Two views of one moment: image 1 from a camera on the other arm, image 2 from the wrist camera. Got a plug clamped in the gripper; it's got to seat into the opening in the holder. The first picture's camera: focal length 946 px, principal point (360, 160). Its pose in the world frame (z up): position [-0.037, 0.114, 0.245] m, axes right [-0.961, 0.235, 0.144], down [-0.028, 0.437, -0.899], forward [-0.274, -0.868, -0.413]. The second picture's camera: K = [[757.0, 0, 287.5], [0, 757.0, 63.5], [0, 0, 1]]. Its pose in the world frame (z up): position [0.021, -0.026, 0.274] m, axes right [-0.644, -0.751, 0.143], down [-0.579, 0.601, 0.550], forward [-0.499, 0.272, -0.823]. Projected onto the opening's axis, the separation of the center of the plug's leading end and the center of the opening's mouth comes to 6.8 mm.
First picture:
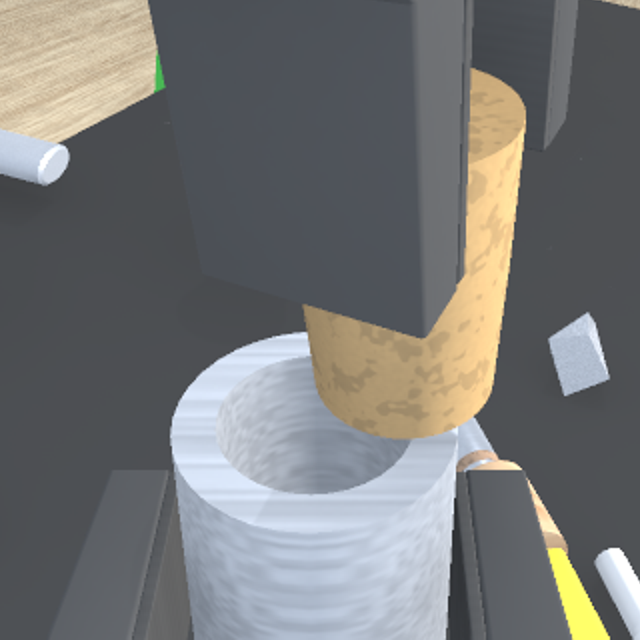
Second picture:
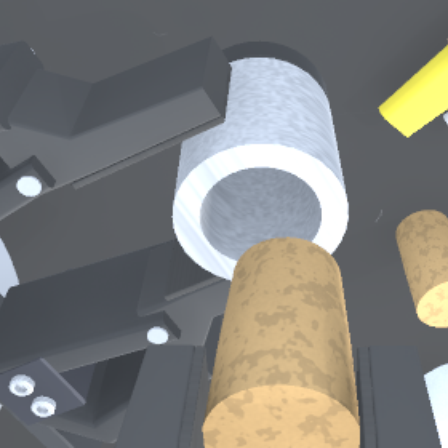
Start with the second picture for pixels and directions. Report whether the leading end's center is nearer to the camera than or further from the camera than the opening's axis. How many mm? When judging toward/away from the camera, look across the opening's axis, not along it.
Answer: Further, 8.9 mm
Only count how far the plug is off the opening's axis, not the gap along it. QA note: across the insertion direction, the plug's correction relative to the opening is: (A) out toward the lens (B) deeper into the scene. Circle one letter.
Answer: A
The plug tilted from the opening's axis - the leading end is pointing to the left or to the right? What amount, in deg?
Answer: Right, 4°
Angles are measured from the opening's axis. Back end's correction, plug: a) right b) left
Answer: a
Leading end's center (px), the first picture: (403, 371)
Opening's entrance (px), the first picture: (315, 418)
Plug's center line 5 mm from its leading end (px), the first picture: (403, 336)
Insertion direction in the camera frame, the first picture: [0.00, 0.89, 0.45]
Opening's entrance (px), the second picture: (260, 217)
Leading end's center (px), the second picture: (287, 279)
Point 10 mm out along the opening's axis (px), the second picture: (261, 254)
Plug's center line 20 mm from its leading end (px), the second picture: (283, 369)
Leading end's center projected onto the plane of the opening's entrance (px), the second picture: (285, 253)
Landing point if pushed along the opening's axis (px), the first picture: (402, 419)
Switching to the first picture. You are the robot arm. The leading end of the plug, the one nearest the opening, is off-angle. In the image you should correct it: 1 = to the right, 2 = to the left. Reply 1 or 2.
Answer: 2
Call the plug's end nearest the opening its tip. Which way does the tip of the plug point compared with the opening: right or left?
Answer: Right
